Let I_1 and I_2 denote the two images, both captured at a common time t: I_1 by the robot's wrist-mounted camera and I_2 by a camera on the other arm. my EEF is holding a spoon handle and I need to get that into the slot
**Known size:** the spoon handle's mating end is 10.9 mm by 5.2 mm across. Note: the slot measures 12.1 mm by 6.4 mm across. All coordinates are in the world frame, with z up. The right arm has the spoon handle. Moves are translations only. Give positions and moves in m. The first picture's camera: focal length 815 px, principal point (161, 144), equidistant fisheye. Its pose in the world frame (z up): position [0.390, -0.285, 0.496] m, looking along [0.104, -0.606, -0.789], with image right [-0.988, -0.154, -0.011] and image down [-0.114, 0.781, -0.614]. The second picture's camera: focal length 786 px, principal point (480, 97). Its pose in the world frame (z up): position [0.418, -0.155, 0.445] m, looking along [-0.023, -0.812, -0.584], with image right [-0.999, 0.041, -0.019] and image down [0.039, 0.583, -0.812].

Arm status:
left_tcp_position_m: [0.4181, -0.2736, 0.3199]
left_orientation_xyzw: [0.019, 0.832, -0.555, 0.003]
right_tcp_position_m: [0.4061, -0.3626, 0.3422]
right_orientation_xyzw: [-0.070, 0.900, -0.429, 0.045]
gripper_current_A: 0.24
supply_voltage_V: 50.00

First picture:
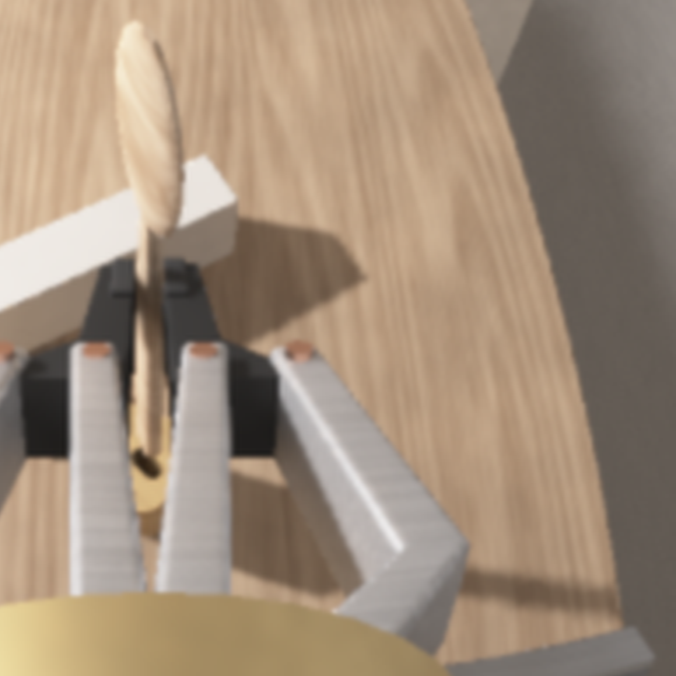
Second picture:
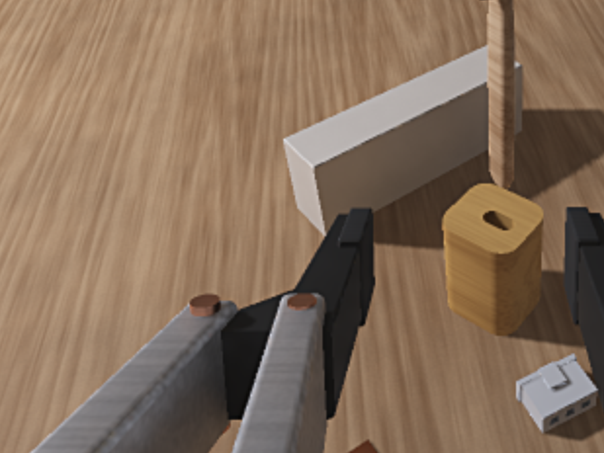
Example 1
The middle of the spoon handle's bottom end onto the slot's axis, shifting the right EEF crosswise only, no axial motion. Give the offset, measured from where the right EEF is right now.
[0.0012, 0.0010, 0.0000]

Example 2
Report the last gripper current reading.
0.24 A

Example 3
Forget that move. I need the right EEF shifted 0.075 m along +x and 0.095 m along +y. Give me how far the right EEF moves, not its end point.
[0.0750, 0.0950, 0.0000]
